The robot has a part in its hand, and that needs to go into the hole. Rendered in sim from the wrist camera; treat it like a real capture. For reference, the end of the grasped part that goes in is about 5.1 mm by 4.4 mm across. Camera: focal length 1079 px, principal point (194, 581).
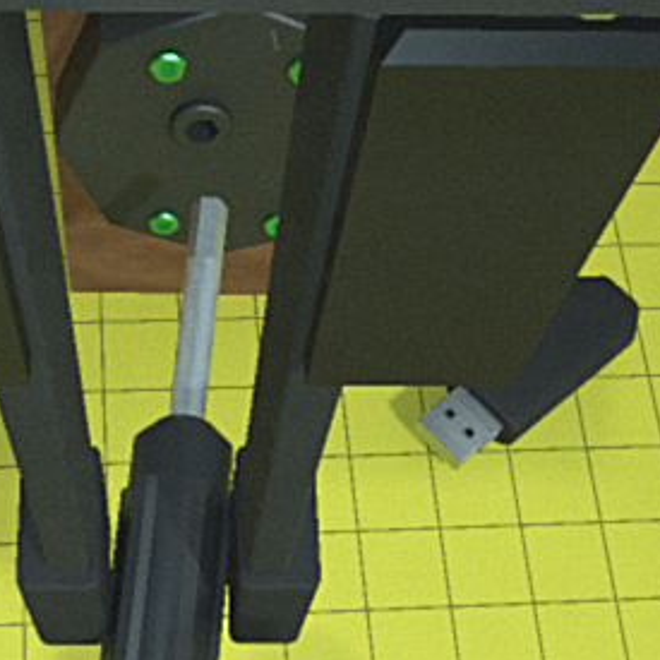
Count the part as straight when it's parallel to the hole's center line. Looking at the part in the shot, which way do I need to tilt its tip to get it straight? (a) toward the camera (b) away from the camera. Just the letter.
b
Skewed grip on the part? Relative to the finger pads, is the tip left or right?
right
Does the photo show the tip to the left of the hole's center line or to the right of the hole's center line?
right
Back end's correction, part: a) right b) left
a
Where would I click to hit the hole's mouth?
(201, 131)
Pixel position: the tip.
(210, 205)
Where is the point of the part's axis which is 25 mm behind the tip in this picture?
(192, 361)
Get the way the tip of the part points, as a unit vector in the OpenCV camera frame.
[0.10, -0.96, 0.26]
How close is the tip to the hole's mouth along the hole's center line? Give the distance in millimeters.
13 mm
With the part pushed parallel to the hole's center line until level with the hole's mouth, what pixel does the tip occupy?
(208, 131)
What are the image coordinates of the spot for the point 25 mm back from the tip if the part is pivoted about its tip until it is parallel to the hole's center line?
(213, 355)
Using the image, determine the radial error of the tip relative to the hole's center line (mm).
1
